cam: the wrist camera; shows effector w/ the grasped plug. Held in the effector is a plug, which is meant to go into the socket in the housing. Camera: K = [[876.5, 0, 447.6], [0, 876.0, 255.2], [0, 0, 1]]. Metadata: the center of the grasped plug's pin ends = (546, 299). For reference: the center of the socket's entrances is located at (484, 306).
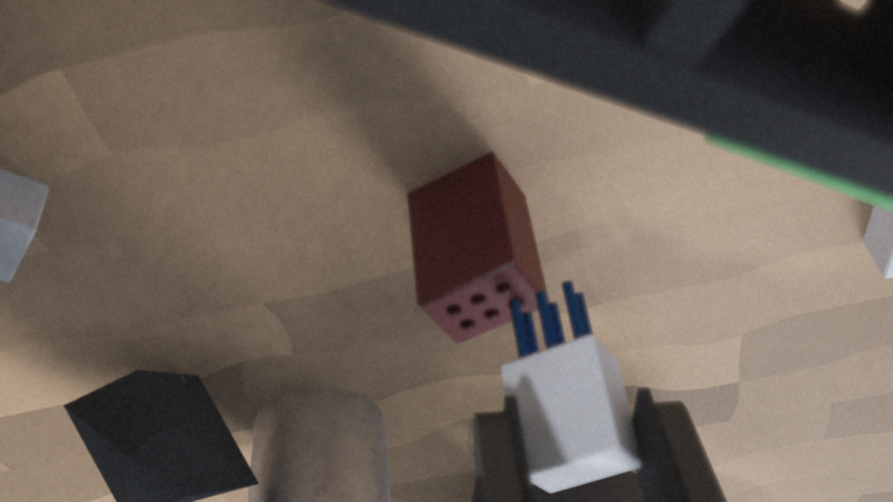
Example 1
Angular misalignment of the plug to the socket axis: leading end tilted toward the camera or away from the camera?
toward

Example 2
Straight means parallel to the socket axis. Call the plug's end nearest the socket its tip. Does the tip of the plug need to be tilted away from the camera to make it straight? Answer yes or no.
yes
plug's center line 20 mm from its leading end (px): (579, 455)
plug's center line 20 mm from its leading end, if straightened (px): (578, 442)
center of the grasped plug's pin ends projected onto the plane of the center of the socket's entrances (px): (544, 289)
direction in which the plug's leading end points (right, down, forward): [-0.12, -0.83, 0.55]

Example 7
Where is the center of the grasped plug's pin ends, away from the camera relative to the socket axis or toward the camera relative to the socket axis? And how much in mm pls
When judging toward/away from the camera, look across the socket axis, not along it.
toward, 1.1 mm

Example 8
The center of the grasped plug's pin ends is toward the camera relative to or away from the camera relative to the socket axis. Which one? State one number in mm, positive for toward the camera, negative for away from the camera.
1.1

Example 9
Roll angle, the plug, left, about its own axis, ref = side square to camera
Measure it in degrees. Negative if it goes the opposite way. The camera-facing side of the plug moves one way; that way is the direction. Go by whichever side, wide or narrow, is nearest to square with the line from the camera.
18
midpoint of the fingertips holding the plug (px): (573, 417)

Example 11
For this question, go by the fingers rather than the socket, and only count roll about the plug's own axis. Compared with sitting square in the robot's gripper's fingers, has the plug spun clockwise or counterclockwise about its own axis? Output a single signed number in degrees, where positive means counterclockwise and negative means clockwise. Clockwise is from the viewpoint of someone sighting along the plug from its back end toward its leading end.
31
